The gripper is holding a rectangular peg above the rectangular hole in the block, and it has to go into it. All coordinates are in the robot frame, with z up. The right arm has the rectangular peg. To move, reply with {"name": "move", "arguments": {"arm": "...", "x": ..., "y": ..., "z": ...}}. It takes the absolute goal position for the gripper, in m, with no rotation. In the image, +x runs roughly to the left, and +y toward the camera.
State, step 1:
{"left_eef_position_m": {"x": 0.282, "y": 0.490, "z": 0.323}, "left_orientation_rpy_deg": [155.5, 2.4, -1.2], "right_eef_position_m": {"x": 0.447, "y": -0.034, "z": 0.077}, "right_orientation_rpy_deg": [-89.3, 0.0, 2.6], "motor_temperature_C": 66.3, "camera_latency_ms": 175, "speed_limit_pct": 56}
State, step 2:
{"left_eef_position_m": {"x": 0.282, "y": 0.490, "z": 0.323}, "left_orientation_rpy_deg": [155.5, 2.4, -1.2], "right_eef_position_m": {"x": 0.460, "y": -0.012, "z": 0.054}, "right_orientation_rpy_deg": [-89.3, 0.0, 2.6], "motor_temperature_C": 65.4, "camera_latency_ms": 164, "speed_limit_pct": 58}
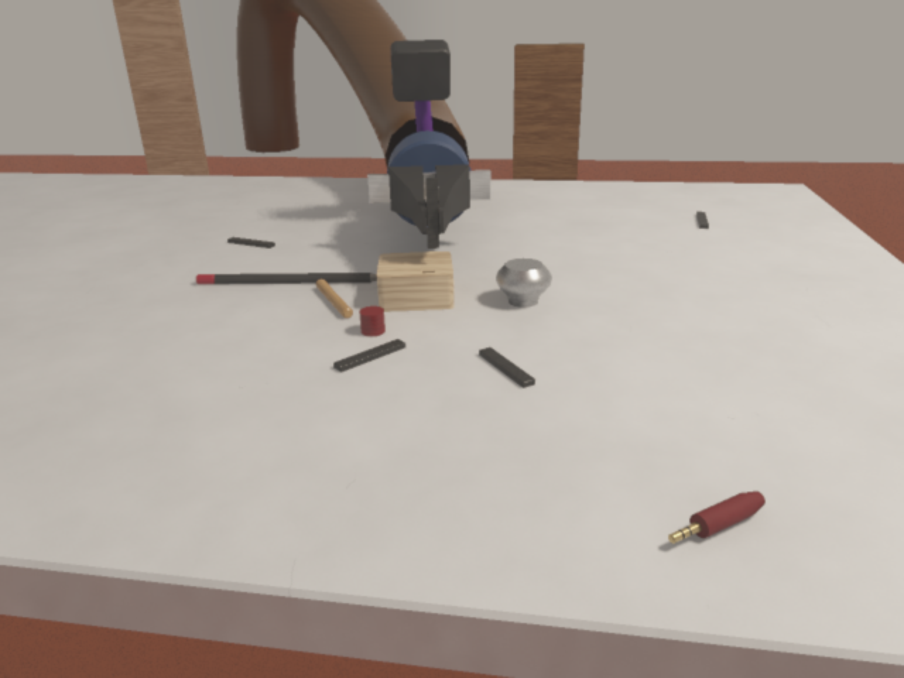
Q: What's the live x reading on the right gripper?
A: 0.460 m
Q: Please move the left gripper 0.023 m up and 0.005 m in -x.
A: {"name": "move", "arguments": {"arm": "left", "x": 0.277, "y": 0.490, "z": 0.346}}
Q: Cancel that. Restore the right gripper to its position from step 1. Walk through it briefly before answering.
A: Now at {"x": 0.460, "y": -0.012, "z": 0.054}
Move by {"x": -0.013, "y": -0.022, "z": 0.023}
x: 0.460 - 0.013 = 0.447
y: -0.012 - 0.022 = -0.034
z: 0.054 + 0.023 = 0.077
=> {"name": "move", "arguments": {"arm": "right", "x": 0.447, "y": -0.034, "z": 0.077}}
